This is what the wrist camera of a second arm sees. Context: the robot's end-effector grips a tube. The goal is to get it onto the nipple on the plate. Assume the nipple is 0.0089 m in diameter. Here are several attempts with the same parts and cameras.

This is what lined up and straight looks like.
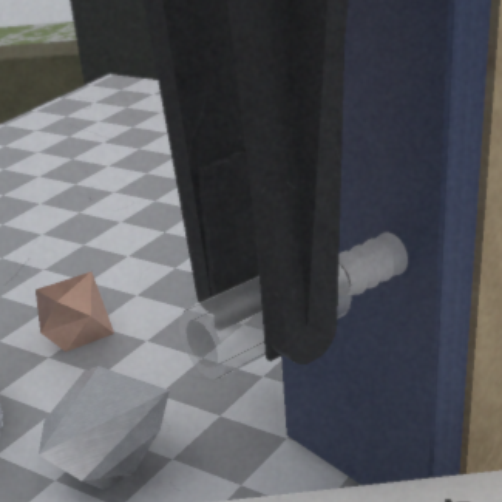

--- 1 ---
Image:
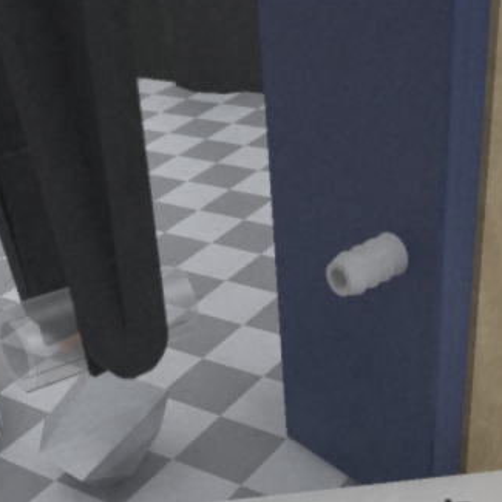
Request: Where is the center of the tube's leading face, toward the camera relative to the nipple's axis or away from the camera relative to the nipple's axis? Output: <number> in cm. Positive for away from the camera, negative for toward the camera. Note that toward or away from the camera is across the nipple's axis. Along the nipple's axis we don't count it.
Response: -0.5

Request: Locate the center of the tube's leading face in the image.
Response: (175, 297)

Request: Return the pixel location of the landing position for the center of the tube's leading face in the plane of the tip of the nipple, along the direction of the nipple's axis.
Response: (334, 226)

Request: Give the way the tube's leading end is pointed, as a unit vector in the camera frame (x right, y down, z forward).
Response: [0.79, -0.34, 0.51]

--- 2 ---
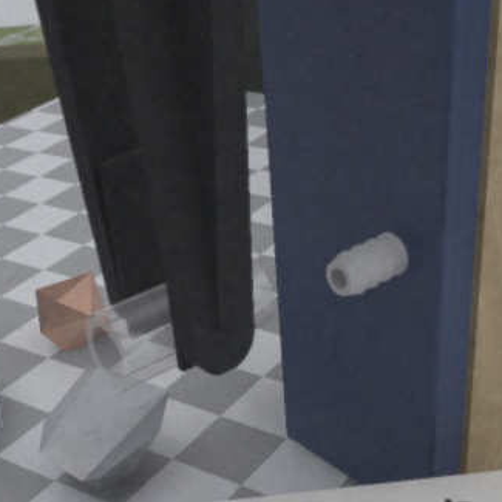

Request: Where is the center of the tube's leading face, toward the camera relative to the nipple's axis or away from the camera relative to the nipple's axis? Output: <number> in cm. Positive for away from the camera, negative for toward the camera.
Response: -0.5

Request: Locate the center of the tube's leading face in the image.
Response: (251, 288)

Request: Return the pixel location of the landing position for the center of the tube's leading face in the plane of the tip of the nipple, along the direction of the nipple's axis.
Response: (340, 247)

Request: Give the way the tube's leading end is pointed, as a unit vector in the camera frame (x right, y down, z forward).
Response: [0.79, -0.41, 0.46]

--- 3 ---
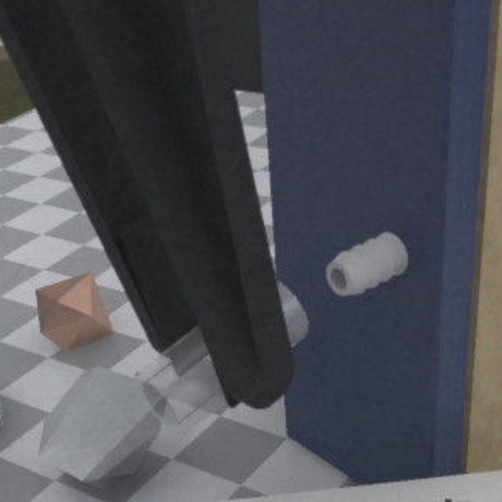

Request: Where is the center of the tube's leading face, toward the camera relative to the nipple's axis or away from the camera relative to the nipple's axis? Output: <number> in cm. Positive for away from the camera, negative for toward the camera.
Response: -0.2

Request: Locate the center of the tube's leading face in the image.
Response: (282, 307)

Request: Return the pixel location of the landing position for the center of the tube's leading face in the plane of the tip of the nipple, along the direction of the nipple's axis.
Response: (344, 277)

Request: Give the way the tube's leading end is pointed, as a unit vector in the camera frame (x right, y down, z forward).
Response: [0.72, -0.60, 0.35]

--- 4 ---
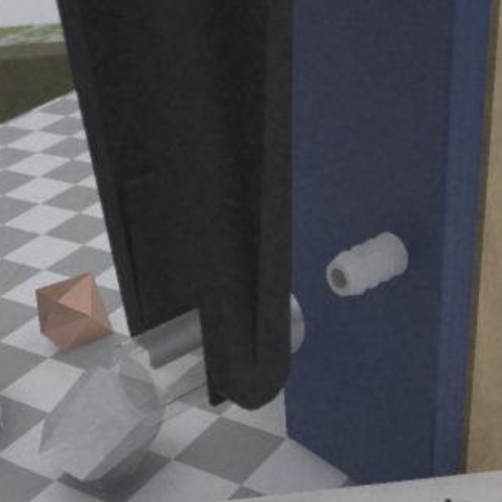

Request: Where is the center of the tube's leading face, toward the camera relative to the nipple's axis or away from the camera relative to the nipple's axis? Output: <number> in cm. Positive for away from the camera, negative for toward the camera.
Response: -1.4

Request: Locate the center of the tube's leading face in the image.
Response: (275, 316)

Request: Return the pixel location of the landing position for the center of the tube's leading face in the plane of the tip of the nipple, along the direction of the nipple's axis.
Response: (381, 265)

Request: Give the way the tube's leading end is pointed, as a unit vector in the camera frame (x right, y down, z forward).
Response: [0.72, -0.41, 0.56]

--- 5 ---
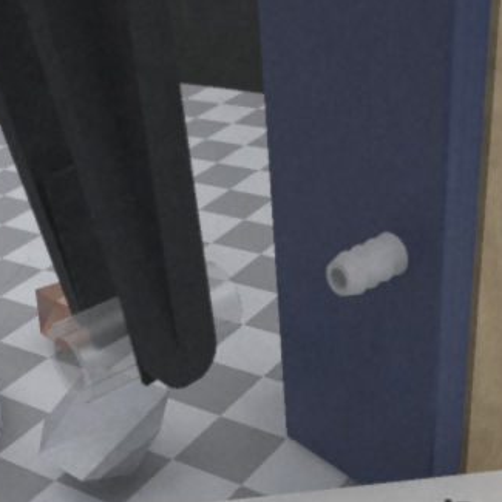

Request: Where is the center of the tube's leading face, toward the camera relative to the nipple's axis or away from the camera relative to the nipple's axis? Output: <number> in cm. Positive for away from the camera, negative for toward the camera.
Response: -0.5

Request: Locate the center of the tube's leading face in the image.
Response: (218, 296)

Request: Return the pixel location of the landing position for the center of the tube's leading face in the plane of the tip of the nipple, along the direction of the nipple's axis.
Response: (340, 241)

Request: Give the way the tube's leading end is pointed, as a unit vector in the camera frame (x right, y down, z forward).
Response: [0.79, -0.41, 0.46]

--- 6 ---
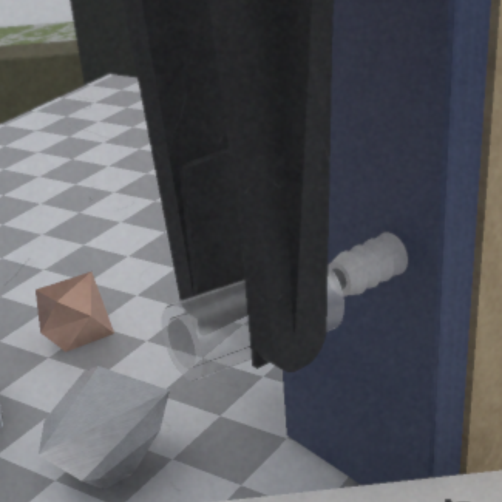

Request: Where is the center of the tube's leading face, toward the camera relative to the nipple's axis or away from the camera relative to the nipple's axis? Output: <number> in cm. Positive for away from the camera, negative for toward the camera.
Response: -0.5

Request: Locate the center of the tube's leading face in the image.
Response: (322, 294)

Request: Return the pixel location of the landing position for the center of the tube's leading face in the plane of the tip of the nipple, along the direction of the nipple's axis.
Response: (356, 277)

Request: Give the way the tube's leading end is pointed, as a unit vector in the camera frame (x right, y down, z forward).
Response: [0.84, -0.33, 0.44]
